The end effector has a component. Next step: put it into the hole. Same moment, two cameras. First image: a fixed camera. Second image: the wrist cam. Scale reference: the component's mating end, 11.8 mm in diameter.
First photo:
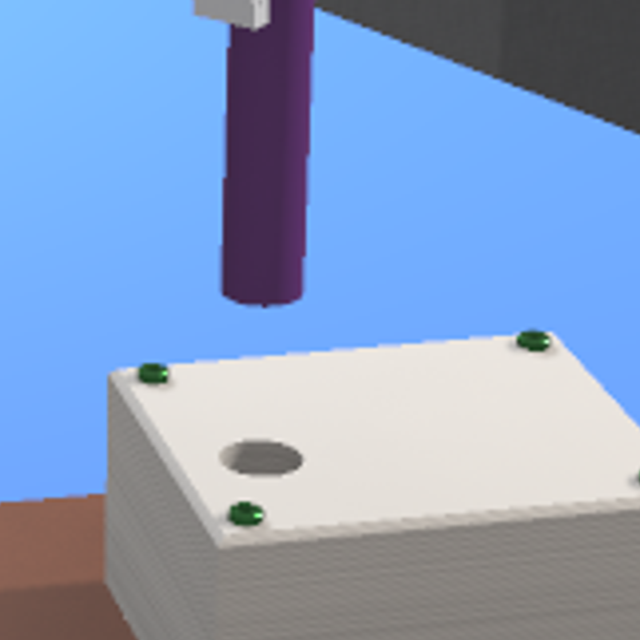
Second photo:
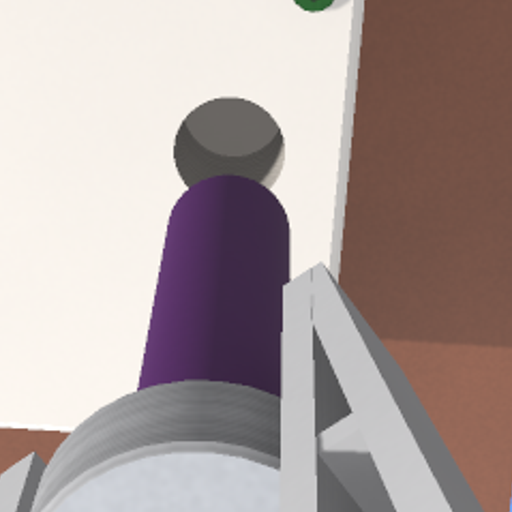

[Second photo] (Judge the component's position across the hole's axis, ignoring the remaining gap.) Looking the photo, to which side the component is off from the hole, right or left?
Right
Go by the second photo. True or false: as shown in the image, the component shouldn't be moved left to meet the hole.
False
